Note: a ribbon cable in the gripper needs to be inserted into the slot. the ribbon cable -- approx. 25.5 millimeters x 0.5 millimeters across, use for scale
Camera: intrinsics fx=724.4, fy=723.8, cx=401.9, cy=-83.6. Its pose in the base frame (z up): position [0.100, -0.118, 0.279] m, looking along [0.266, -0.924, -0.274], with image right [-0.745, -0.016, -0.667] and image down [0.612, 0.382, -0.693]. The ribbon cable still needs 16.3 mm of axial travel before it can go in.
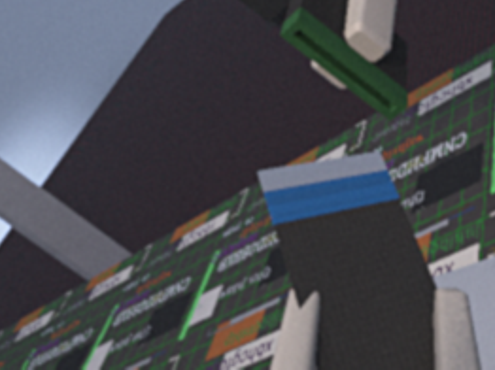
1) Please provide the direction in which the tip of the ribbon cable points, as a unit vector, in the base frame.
[0.04, -0.83, 0.56]

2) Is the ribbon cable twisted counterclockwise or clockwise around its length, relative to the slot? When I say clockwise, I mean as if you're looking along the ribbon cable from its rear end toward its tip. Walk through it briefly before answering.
Across its tip, its midline runs from (261, 171) to (376, 152)
Matched to the slot, that would run from (274, 156) to (363, 166)
So it's rolled about 22° counterclockwise
=> counterclockwise

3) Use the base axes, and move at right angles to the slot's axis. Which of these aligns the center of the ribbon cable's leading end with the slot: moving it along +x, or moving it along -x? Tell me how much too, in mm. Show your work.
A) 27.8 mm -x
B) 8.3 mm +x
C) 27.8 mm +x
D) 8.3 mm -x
Move right ≈ 2.2 mm, along [-0.64, -0.02, -0.77]
Move to the far side ≈ -8.9 mm, along [0.77, -0.02, -0.64]
x: 2.2 × -0.64 + -8.9 × 0.77 = -8.3 mm
=> D

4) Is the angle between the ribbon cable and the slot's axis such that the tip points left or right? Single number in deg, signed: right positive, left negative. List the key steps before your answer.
Tip at (321, 161)
30 mm back along its center line: (382, 326)
If it were straight, that would be at (301, 303)
The difference has a component of 85.5 px right
At about 6.44 px/mm, that's 85.5 / 6.44 = 13.3 mm
Its rear end leans asin(13.3 / 30) = 26° that way, so its tip points left
=> -26

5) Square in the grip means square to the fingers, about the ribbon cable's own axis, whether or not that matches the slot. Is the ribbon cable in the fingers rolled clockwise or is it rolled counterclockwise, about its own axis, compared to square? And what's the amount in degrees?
25° clockwise

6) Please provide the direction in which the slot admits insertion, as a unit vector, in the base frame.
[0.00, -1.00, 0.02]

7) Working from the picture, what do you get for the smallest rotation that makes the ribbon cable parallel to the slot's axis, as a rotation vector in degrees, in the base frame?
[33, 0, -3]

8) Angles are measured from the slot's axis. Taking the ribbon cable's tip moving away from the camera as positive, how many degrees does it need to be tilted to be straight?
20°

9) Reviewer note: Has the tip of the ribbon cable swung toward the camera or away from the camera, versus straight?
The tip has swung 20° toward the camera.

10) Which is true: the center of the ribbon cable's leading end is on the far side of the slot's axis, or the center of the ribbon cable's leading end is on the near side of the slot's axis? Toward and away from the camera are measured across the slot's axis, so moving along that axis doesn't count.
far side

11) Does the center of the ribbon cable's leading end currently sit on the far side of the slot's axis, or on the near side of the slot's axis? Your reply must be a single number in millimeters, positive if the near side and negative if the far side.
-8.9

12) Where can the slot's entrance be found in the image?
(345, 71)

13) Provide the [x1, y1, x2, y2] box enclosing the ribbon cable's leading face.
[260, 151, 377, 172]

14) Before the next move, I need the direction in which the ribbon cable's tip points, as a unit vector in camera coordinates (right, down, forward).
[-0.39, -0.68, 0.62]
